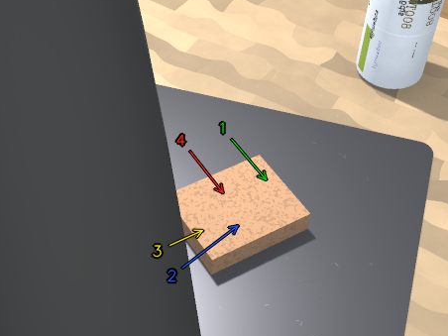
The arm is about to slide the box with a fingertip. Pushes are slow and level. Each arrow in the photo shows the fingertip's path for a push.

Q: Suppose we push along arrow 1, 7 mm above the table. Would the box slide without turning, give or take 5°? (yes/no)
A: no
